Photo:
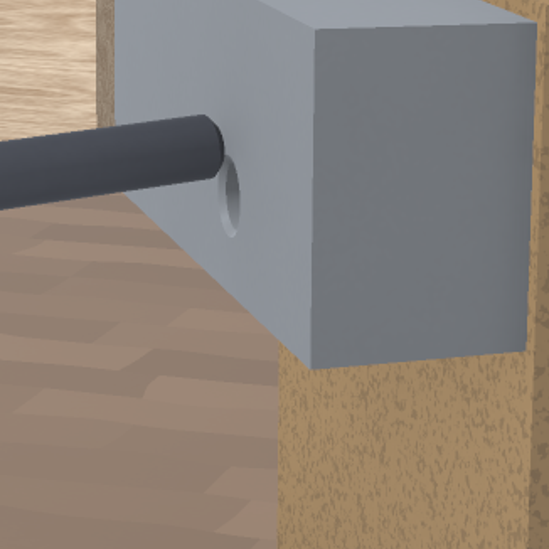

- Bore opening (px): [228, 195]
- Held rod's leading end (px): [214, 145]
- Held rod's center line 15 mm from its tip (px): [69, 166]
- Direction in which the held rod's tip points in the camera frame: [0.84, -0.14, 0.53]
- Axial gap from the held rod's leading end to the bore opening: 1 mm
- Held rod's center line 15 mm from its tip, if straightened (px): [60, 153]
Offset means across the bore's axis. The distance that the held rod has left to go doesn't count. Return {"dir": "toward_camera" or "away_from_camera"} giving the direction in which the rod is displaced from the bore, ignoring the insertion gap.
{"dir": "toward_camera"}
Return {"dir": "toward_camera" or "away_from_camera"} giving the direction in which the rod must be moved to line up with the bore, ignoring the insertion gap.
{"dir": "away_from_camera"}
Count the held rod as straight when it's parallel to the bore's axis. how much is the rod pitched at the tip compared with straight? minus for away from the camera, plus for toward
-9.4°
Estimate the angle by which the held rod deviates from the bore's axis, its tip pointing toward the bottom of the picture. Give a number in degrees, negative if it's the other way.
-5.0
